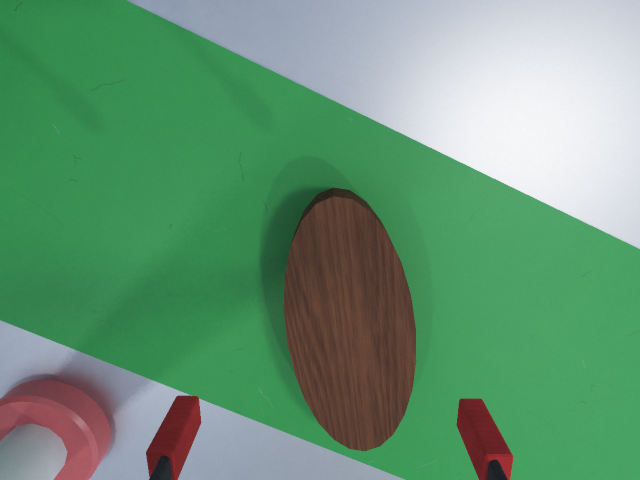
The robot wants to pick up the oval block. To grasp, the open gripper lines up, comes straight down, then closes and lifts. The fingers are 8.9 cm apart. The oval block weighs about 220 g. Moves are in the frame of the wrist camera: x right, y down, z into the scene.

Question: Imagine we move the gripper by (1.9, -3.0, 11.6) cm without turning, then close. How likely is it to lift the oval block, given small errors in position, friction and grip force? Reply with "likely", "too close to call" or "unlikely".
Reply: too close to call

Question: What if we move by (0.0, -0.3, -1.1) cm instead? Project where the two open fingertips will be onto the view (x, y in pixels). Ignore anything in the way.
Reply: (191, 414) and (468, 417)

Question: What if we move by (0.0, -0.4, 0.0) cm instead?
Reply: (200, 398) and (457, 400)

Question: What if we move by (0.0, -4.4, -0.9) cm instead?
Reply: (193, 285) and (465, 287)

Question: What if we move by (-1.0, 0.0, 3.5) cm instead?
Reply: (199, 377) and (406, 379)

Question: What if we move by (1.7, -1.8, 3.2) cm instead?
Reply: (262, 336) and (473, 337)

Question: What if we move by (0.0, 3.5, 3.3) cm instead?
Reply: (222, 459) and (431, 461)
